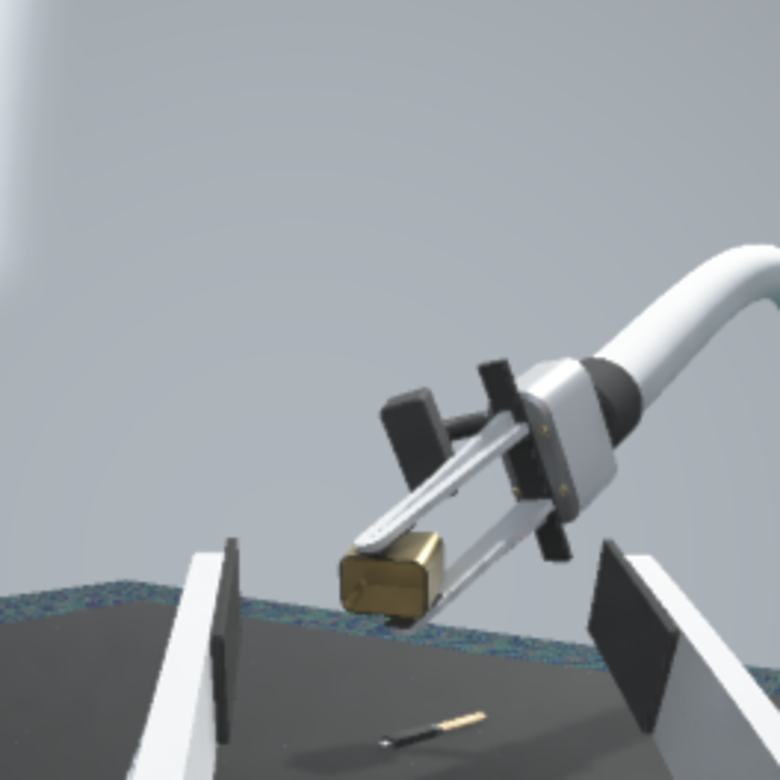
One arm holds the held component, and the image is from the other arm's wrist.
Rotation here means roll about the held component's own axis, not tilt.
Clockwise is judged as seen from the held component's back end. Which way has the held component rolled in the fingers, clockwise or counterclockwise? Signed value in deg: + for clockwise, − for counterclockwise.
-18

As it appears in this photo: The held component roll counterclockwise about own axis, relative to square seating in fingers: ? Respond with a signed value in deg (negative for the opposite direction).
-18
